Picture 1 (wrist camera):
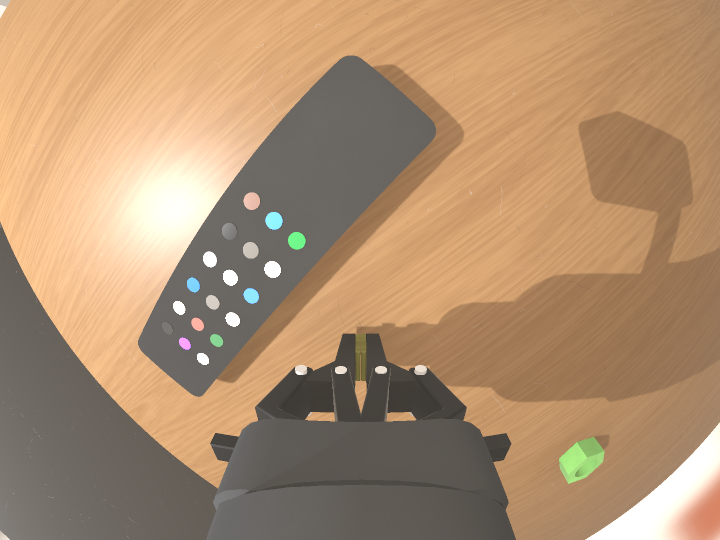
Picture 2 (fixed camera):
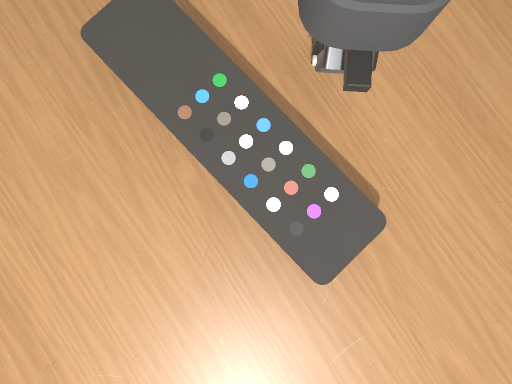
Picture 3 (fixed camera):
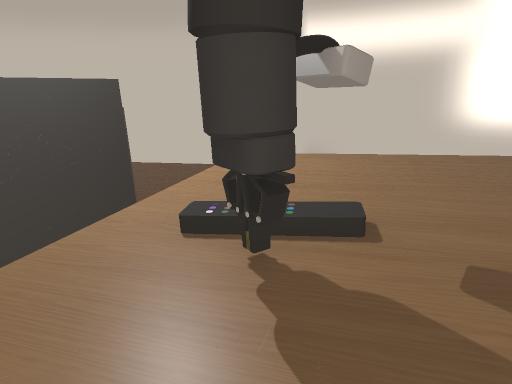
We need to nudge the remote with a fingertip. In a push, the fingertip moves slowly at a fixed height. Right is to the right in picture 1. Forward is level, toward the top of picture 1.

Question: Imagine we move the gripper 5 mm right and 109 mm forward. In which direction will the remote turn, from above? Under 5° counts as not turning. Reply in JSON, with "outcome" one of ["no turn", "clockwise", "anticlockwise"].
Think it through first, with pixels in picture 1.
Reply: The push goes from (360, 348) to (374, 107).
In picture 1, it goes mostly up.
The center of mass is at (252, 251).
The push's line passes right of the center of mass.
Pushing up, right of the center of mass, turns it counterclockwise.
Answer: {"outcome": "anticlockwise"}
